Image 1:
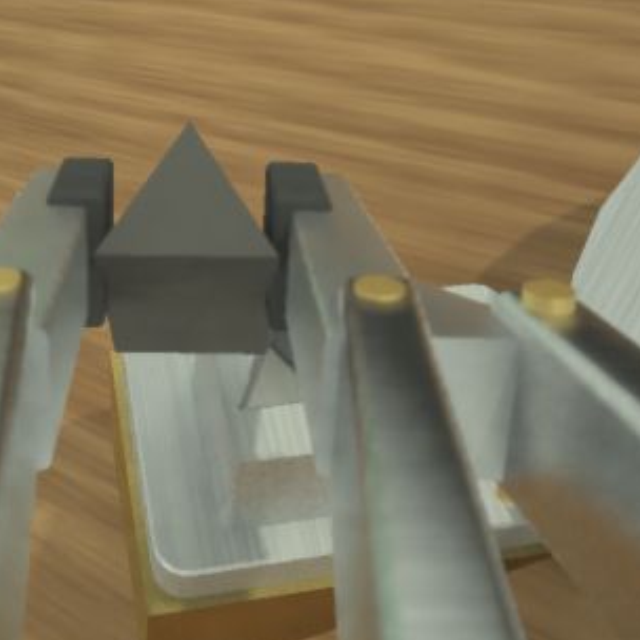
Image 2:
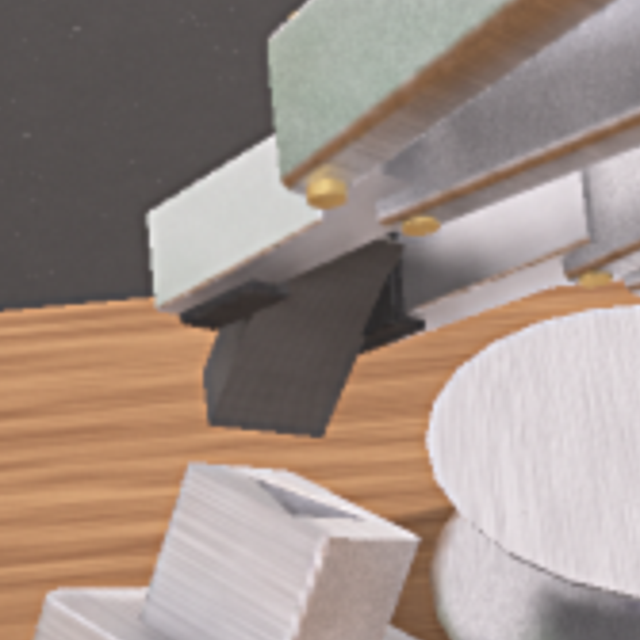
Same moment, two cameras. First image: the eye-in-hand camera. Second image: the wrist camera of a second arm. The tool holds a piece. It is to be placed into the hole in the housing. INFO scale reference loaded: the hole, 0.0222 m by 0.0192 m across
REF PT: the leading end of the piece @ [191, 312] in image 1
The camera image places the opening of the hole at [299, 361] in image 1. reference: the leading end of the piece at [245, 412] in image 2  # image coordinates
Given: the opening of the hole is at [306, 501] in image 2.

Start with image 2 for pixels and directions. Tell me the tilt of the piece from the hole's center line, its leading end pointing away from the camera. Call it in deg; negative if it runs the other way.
+9
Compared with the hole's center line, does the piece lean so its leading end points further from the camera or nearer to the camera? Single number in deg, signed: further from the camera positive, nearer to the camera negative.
+9
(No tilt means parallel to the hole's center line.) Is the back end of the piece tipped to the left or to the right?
right
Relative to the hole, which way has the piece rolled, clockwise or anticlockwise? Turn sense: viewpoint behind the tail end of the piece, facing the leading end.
clockwise
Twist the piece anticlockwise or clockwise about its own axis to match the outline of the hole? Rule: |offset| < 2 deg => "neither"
anticlockwise
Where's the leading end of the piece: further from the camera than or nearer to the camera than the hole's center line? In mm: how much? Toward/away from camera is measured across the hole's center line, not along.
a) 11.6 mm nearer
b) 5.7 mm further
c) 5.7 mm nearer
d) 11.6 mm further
a
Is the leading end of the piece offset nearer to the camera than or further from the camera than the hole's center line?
nearer
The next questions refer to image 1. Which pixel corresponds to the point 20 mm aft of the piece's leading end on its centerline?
[189, 252]
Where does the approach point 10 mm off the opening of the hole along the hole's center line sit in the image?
[308, 328]
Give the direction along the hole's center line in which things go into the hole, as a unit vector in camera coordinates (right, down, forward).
[-0.04, 0.61, 0.79]
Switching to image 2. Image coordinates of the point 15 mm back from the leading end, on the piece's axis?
[281, 321]
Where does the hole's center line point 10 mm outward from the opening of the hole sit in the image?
[326, 443]
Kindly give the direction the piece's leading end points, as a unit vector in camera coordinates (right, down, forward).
[-0.40, 0.82, 0.41]
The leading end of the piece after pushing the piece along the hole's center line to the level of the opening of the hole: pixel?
[220, 488]
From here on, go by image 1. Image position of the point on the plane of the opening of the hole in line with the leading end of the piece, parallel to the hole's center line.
[187, 355]
